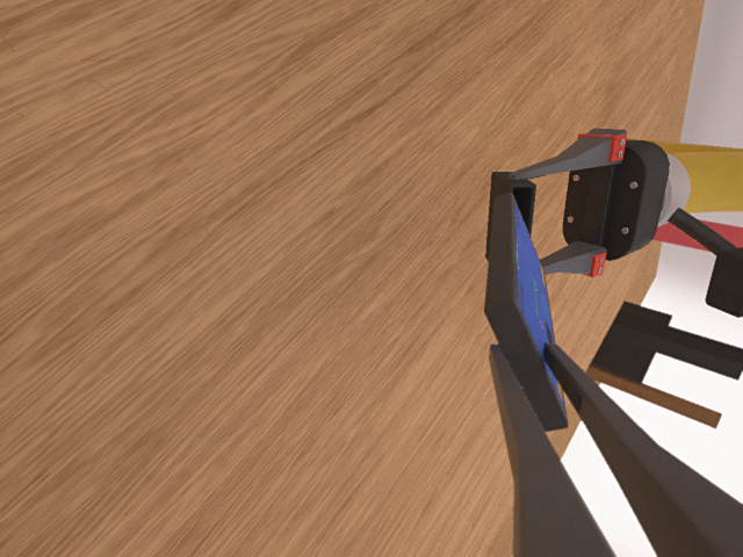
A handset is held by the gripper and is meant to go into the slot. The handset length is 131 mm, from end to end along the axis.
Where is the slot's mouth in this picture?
(518, 235)
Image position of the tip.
(520, 237)
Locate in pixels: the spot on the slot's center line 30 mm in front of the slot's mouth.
(533, 251)
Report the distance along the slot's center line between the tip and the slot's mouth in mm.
3.1 mm
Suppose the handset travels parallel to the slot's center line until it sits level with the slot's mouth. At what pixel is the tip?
(518, 235)
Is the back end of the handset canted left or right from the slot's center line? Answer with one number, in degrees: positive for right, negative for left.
-14
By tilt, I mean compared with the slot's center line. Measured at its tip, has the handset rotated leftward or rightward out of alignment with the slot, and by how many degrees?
Rightward, 14°
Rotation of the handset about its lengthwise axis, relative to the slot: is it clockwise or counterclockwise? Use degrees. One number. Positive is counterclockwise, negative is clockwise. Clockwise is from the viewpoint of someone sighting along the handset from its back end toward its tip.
26
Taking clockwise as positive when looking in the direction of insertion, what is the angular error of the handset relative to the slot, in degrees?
-26°
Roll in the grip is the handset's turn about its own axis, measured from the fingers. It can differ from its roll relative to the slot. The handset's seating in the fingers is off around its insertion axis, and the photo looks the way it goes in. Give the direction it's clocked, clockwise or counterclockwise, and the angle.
counterclockwise, 27°
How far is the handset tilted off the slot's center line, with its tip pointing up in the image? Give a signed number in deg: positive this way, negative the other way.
5
